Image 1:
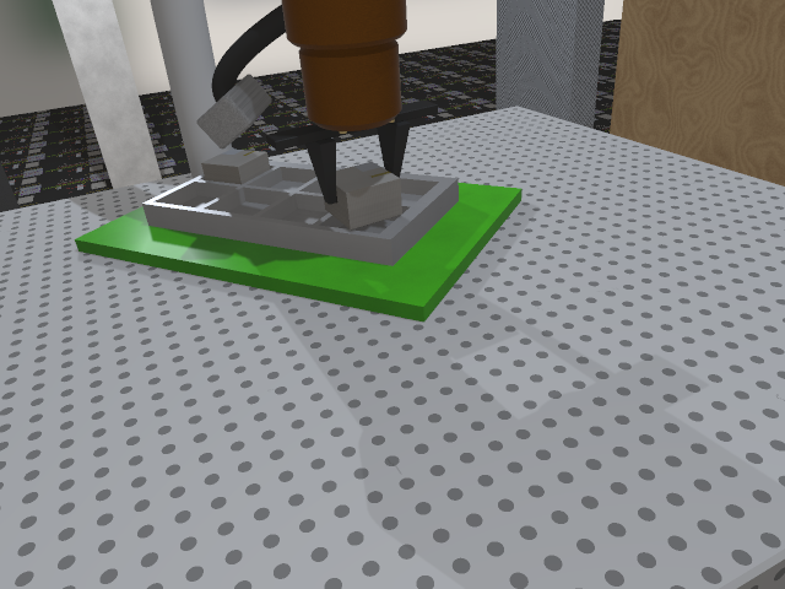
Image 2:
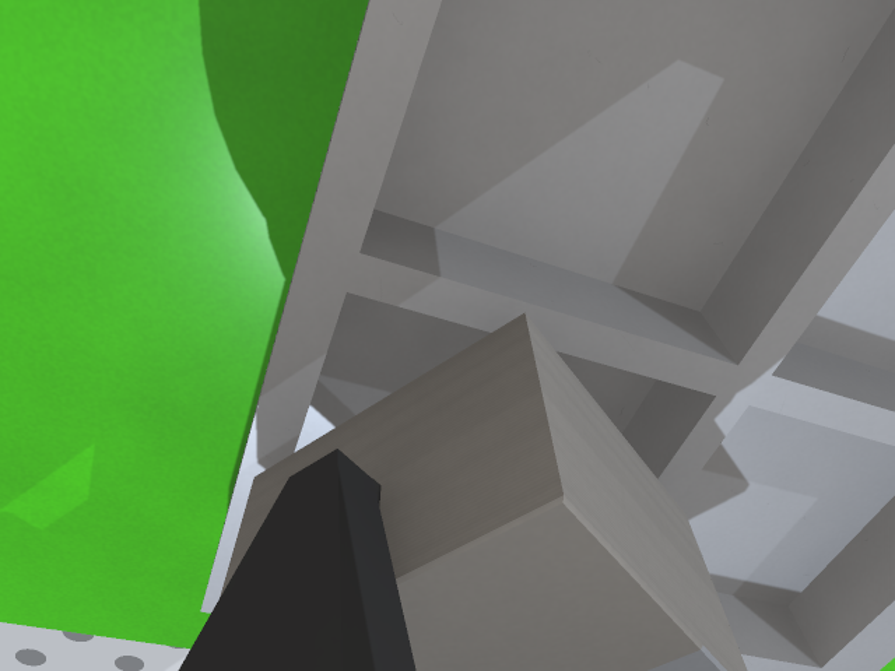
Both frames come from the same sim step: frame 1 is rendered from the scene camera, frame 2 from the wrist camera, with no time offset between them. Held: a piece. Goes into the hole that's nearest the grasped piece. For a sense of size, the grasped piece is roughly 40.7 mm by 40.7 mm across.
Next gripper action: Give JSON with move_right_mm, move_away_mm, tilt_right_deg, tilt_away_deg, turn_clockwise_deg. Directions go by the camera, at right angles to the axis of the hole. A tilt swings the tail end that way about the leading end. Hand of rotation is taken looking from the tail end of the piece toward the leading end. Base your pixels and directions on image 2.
{"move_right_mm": -0.7, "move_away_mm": 1.4, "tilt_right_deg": 2, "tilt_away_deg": -1, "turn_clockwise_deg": -34}
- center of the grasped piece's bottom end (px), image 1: x=363, y=212
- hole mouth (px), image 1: x=365, y=215
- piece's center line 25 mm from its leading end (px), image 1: x=360, y=179
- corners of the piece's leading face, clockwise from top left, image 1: x=325, y=210, x=374, y=195, x=402, y=214, x=350, y=230
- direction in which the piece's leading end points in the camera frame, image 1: [0.06, 0.84, 0.54]
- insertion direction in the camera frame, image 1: [0.08, 0.86, 0.50]
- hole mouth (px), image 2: x=471, y=488
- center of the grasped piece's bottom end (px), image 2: x=478, y=494
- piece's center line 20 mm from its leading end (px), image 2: x=488, y=632
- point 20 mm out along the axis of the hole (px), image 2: x=487, y=618
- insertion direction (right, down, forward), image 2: [-0.07, -0.55, 0.83]
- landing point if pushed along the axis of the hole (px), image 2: x=476, y=480
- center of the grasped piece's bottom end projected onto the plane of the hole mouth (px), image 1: x=363, y=215
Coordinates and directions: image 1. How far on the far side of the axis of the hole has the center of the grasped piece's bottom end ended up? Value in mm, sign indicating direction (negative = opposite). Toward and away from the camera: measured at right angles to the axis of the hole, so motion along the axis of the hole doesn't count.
1
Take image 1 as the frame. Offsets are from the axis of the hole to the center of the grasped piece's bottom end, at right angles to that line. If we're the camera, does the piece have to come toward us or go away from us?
toward us
